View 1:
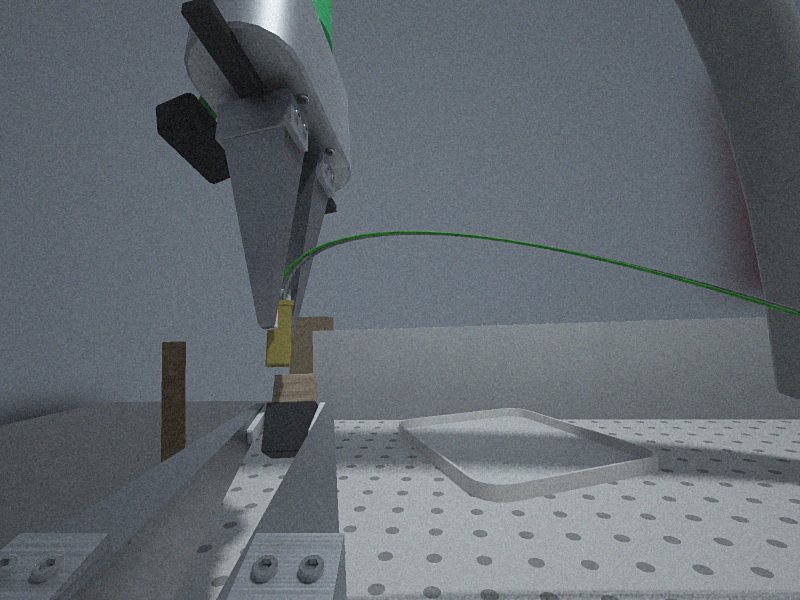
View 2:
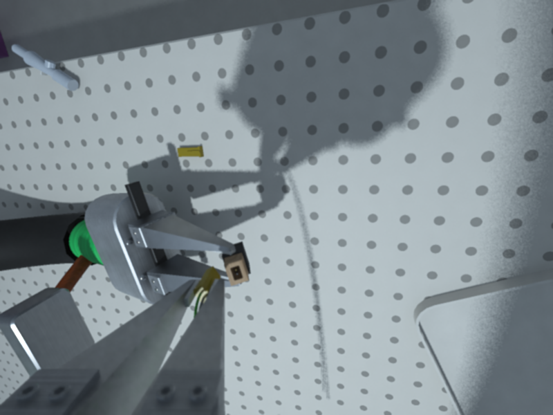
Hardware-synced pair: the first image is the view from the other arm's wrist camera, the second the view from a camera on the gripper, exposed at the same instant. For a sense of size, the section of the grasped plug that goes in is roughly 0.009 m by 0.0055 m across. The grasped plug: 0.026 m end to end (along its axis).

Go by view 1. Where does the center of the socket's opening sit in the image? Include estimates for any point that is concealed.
(297, 378)
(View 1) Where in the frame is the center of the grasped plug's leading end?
(277, 365)
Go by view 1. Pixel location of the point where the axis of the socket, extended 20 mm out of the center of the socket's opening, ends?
(300, 335)
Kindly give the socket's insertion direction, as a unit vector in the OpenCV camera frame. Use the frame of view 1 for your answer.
[0.05, 0.86, -0.50]
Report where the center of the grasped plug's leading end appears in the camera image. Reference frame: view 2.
(213, 273)
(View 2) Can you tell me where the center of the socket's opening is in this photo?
(236, 273)
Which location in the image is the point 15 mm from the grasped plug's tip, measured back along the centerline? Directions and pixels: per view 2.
(207, 285)
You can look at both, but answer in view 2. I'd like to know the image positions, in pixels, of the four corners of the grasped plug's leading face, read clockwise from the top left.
(206, 269), (213, 265), (221, 276), (214, 280)
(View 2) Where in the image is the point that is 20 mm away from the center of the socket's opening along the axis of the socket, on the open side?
(237, 288)
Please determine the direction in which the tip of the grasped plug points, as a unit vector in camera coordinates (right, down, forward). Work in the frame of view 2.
[0.01, -0.22, 0.97]
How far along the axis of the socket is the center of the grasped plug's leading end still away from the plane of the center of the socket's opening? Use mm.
0.8 mm
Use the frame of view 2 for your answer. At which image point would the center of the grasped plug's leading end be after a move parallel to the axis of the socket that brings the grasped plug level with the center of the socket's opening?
(213, 272)
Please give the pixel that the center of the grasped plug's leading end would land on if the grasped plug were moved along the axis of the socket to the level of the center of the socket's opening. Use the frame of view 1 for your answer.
(277, 367)
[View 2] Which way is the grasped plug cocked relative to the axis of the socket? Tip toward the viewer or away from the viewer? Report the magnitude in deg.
1.2° toward
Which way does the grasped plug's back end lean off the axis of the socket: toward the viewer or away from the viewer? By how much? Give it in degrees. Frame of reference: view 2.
1.2° away
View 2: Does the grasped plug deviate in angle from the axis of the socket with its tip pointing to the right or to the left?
Right
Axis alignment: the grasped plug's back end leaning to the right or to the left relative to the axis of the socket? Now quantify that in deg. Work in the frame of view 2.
9.4° left
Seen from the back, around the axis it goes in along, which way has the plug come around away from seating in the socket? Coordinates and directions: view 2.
Counterclockwise
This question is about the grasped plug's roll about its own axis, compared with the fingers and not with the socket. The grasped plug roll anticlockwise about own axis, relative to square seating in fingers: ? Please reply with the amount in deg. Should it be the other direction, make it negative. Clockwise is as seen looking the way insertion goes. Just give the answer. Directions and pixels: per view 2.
+31.6
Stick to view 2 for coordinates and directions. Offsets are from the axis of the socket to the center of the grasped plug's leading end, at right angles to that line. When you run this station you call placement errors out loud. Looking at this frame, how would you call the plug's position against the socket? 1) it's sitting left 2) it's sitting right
1
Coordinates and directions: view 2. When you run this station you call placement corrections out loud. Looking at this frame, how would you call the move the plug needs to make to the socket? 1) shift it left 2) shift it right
2
